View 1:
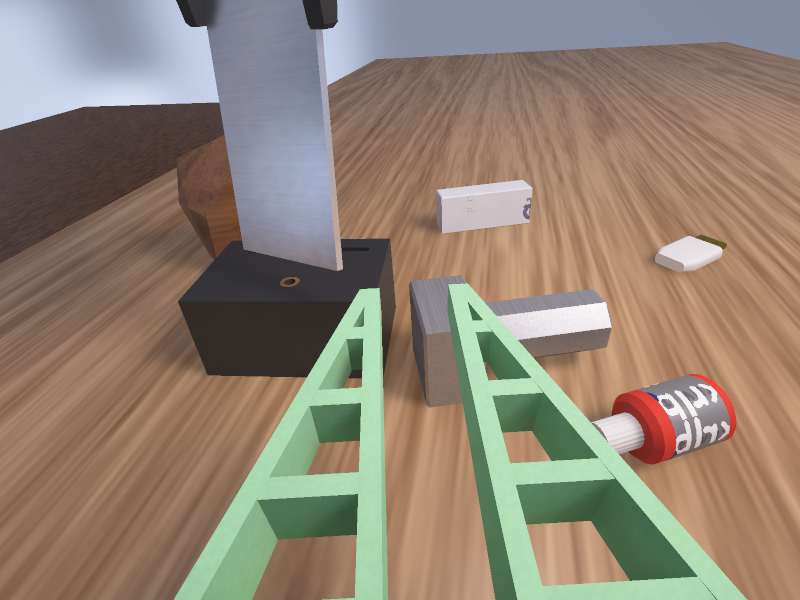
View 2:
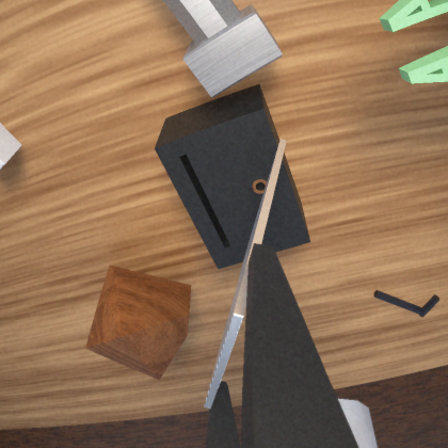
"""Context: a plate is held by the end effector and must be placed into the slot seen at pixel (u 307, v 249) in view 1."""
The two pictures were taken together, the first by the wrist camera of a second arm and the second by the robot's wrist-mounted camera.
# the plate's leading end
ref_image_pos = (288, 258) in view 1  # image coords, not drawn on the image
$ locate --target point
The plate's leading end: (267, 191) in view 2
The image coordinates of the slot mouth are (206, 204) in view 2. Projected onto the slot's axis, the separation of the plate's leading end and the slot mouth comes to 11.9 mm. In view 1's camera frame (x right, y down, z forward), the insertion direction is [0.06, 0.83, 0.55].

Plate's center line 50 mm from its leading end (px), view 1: (269, 110)
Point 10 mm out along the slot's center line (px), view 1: (303, 228)
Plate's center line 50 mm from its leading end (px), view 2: (245, 274)
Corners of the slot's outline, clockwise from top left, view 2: (179, 156), (186, 154), (230, 246), (224, 247)
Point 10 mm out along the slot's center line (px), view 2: (205, 215)
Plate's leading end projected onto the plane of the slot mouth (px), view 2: (265, 178)
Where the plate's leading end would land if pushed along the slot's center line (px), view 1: (295, 286)
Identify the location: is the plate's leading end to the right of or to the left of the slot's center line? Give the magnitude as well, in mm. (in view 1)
Left, 8 mm
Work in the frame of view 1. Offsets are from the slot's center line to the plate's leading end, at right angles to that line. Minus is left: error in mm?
-8 mm
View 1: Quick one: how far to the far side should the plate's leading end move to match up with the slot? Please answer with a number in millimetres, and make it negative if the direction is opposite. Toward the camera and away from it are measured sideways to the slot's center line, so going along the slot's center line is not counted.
29
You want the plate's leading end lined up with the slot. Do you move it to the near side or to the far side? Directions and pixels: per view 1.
Far side
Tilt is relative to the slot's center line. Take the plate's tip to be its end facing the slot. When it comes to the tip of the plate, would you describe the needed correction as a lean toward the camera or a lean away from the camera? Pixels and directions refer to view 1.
Away
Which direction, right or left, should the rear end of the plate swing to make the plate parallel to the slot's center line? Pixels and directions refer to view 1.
Left
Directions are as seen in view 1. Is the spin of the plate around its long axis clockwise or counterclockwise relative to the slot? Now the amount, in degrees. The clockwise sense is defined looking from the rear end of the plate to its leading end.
Clockwise, 33°
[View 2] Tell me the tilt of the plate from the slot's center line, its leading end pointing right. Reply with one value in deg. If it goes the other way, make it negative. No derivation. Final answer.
12
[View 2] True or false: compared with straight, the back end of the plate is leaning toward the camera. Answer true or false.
false
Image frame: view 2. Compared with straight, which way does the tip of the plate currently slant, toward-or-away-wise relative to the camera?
Toward the camera
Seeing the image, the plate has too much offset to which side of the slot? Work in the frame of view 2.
The right
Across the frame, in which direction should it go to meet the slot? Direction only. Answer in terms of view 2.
left
